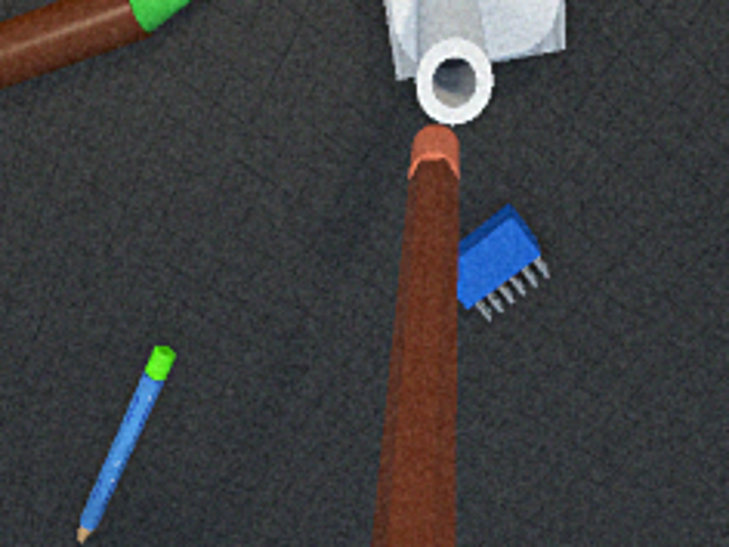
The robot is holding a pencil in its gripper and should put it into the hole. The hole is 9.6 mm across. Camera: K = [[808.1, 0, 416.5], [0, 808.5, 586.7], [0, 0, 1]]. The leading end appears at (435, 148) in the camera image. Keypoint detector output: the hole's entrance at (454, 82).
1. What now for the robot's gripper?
Swing the pencil's rear end 2° right, pivoting on its leading end. Move the pencil 5 mm right and 2 mm closer to the camera. Then slide it straight in.
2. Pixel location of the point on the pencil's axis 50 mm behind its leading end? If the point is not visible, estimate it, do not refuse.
(427, 284)
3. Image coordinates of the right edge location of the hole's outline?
(476, 80)
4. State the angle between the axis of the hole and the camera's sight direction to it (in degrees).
17°
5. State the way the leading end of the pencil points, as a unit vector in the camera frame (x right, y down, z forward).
[0.04, -0.76, 0.65]
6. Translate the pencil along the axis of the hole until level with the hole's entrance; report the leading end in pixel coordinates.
(433, 97)
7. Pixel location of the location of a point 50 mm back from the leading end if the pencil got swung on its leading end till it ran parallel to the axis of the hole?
(441, 279)
